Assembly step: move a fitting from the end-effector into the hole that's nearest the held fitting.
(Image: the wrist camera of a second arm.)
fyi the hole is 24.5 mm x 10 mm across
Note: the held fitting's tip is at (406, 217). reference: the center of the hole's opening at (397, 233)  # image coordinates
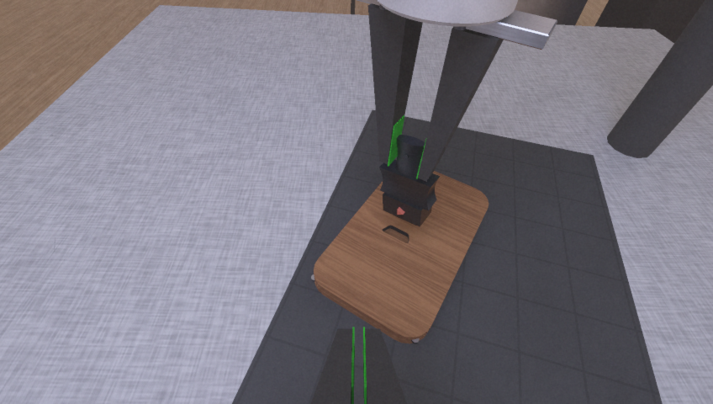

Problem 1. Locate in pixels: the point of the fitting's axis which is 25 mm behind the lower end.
(407, 194)

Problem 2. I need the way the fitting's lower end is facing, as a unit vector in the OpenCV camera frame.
[0.07, 0.72, 0.69]

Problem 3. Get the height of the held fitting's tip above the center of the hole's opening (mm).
24.4

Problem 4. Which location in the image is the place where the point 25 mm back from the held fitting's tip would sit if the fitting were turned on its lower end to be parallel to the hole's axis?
(412, 195)

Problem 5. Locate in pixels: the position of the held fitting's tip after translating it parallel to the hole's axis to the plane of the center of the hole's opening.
(402, 236)

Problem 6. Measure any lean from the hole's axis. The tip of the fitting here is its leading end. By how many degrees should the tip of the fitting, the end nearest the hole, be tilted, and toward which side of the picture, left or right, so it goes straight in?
7.5° to the left

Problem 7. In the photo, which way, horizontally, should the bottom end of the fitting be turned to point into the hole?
Left

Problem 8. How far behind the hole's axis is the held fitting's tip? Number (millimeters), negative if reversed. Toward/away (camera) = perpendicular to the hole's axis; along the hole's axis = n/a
-1.5

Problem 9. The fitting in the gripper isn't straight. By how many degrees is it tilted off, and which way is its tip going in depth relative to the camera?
2.4°, tip toward the camera

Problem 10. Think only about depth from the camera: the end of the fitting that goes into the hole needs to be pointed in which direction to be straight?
Away from the camera

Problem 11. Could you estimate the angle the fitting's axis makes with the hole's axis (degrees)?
7.9
